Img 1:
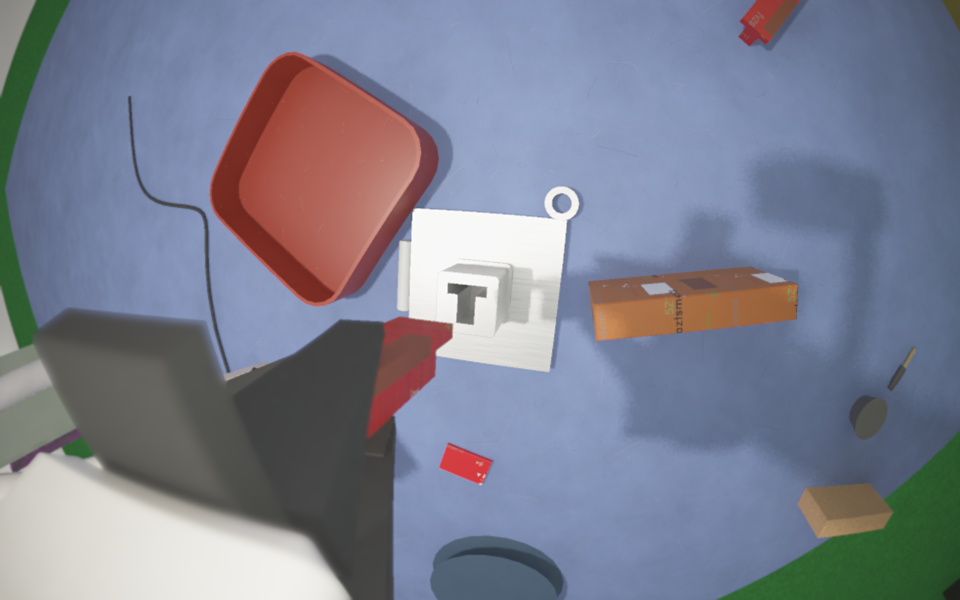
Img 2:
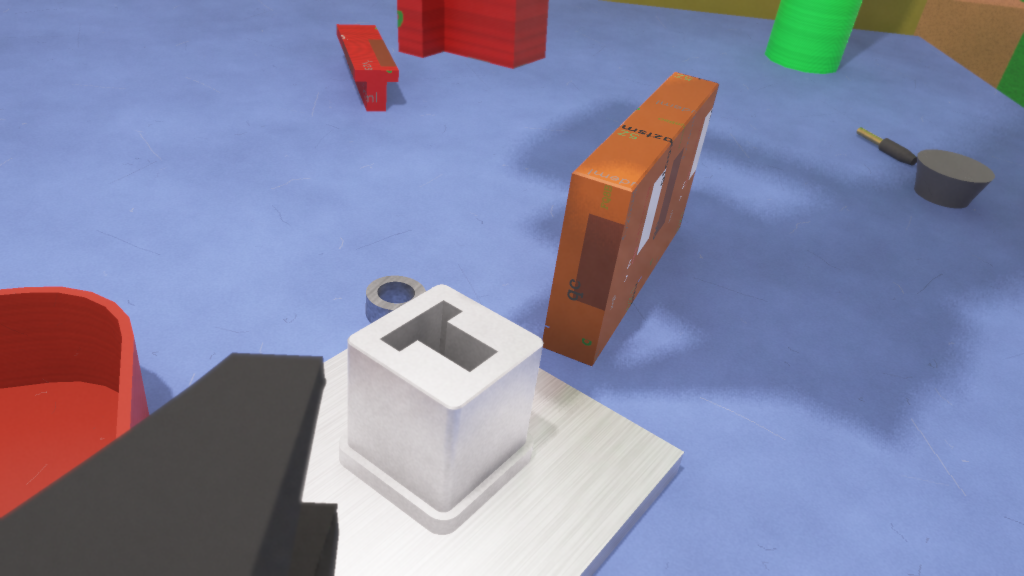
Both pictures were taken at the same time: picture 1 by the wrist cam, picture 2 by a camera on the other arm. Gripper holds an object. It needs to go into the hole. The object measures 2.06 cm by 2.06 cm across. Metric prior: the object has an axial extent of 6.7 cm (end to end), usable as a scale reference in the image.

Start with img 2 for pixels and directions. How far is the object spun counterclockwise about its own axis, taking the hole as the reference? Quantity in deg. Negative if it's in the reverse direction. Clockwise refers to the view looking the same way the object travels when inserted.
1
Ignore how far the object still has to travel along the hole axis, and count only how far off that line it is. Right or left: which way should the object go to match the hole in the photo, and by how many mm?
Left, 1.4 mm
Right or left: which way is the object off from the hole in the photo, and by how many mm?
Right, 1.4 mm
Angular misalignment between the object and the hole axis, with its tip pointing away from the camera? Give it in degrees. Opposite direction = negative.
-3
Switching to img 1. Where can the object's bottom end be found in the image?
(424,347)
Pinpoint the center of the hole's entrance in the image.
(466,304)
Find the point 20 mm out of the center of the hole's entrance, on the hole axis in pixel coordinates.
(455,314)
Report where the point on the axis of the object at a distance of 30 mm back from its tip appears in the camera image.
(390,370)
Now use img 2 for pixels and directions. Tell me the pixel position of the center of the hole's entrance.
(447,339)
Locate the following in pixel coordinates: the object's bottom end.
(482,51)
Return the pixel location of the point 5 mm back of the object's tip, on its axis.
(482,22)
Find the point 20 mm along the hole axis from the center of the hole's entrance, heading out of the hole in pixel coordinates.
(454,264)
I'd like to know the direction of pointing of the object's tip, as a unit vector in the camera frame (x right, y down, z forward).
[-0.04, 0.85, 0.52]
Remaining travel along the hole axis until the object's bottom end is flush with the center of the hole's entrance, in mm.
64.5 mm
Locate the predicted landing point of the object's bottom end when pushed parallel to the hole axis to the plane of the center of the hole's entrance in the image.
(454,338)
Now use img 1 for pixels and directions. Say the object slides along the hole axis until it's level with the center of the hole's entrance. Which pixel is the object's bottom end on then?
(468,306)
